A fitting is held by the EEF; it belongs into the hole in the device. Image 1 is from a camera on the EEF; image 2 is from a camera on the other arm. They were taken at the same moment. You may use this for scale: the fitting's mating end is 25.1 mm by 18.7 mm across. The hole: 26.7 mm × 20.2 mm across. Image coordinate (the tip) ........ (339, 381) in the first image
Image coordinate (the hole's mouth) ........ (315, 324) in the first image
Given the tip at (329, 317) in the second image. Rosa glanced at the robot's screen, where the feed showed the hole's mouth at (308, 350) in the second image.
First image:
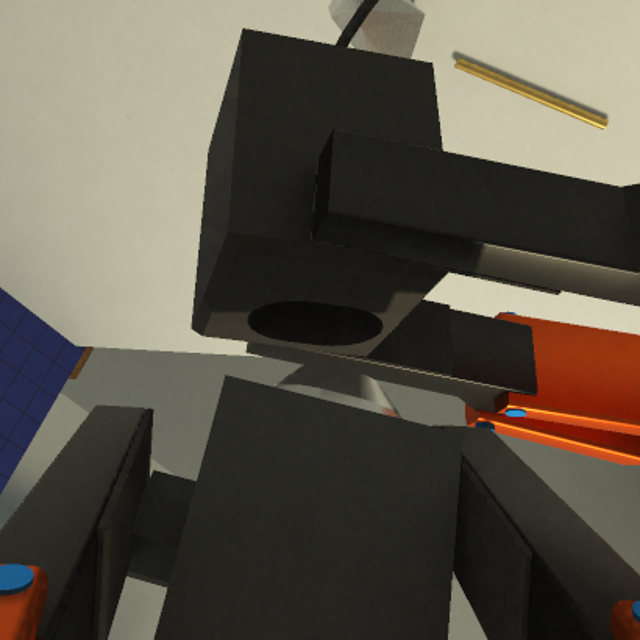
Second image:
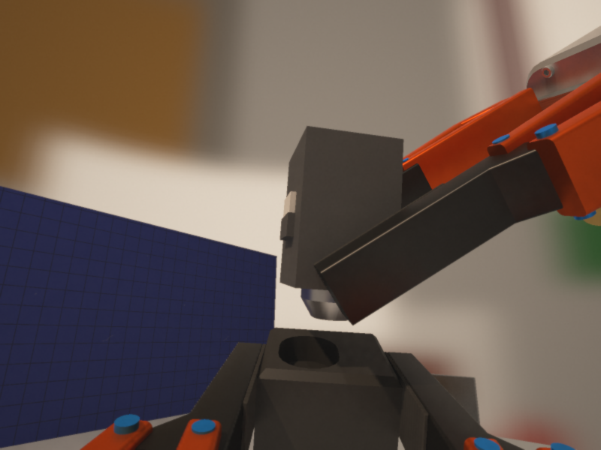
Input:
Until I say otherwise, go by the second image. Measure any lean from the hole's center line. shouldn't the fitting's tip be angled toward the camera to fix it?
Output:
no

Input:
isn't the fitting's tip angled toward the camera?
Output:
yes

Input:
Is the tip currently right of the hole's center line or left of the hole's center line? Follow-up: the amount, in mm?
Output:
Right, 6.0 mm

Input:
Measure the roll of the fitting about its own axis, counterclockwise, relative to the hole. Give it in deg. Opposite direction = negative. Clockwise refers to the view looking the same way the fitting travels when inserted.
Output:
+10

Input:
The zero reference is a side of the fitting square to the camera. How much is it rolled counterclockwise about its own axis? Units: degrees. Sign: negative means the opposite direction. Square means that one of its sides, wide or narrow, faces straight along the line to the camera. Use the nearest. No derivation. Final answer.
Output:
+15

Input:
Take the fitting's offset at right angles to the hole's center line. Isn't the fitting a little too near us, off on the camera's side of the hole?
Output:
Yes

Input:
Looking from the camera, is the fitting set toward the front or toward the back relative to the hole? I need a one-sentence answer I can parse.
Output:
It is set toward the front.
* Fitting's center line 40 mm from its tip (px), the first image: (294, 632)
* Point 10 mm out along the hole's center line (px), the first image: (315, 374)
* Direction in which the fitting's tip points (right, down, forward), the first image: [0.23, -0.78, 0.58]
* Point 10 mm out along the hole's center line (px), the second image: (310, 321)
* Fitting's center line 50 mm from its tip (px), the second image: (338, 170)
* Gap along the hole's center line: 12.8 mm
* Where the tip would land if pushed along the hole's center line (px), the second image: (326, 355)
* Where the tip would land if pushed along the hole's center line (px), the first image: (338, 315)

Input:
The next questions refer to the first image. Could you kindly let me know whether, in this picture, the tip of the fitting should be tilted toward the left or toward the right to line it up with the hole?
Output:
The tip should be tilted toward the left.

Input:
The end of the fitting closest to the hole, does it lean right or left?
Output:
It leans right.

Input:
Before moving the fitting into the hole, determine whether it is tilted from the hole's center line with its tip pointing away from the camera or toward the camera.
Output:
Away

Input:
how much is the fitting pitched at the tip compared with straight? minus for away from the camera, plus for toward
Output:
-4°

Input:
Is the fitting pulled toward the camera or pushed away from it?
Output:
pulled

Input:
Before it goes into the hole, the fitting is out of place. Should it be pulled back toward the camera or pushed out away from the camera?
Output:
Pushed out
